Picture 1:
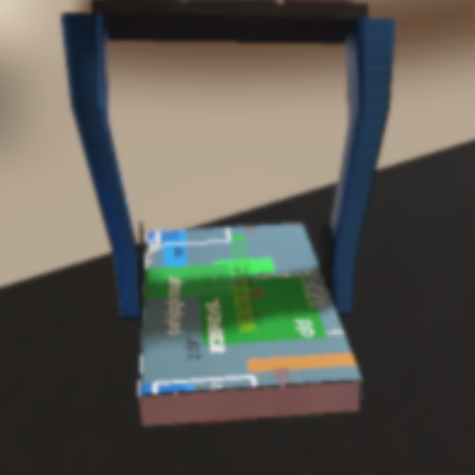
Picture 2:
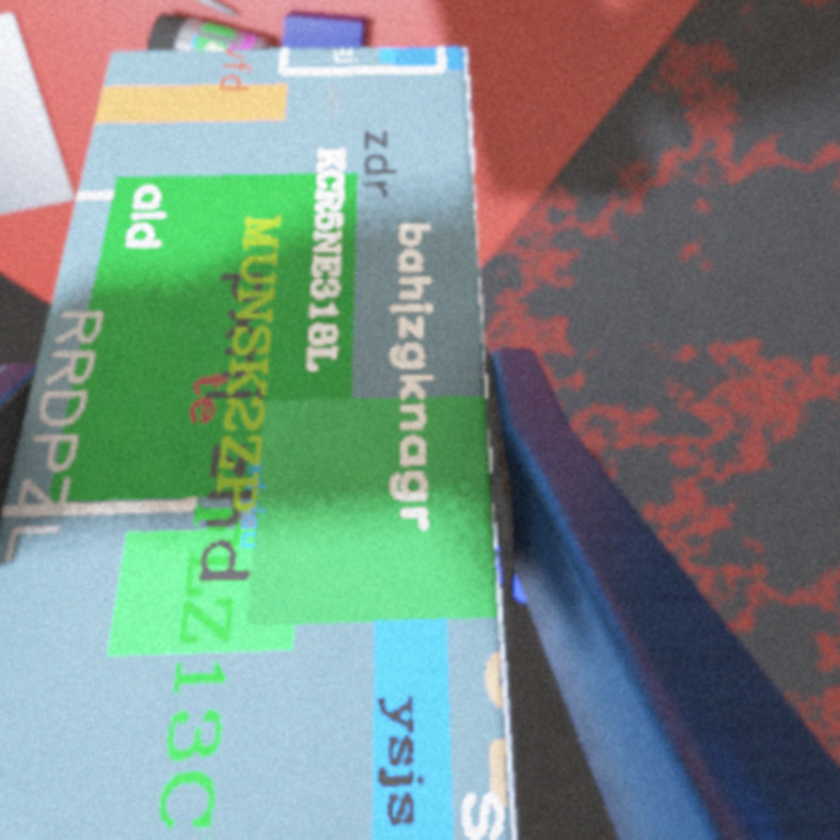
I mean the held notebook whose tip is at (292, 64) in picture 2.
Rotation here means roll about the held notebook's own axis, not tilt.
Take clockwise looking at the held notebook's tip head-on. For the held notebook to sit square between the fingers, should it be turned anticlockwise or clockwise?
Clockwise
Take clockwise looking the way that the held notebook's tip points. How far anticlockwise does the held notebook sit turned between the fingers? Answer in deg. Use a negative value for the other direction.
-3
